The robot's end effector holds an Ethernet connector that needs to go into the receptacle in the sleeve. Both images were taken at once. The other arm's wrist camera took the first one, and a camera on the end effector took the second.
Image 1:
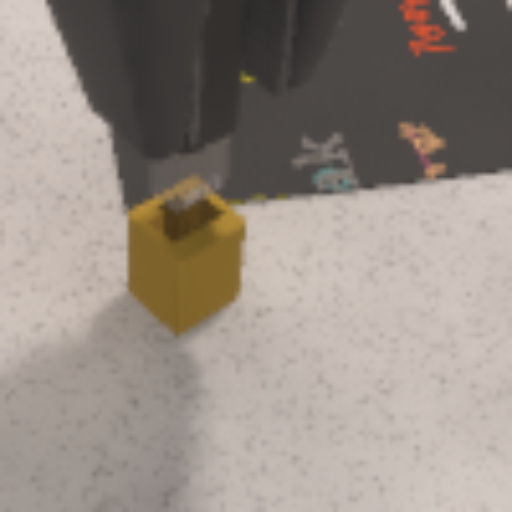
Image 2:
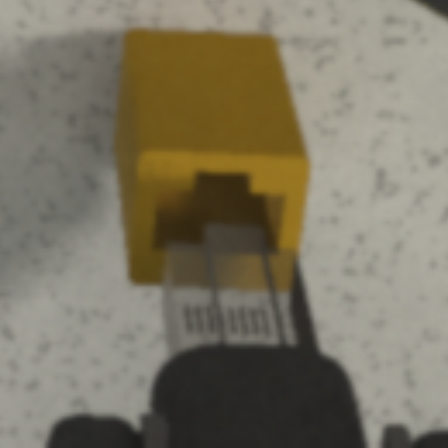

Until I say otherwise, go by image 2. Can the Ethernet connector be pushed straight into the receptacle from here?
Yes. It's lined up and straight, so slide it straight in.
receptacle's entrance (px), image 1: (187, 217)
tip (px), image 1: (188, 189)
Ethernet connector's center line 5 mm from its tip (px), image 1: (189, 169)
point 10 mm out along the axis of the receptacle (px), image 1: (189, 177)
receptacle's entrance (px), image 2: (218, 222)
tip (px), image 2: (227, 273)
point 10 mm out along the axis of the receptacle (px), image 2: (231, 295)
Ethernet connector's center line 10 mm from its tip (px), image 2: (242, 352)
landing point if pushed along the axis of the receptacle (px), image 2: (218, 223)
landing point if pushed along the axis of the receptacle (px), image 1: (187, 217)
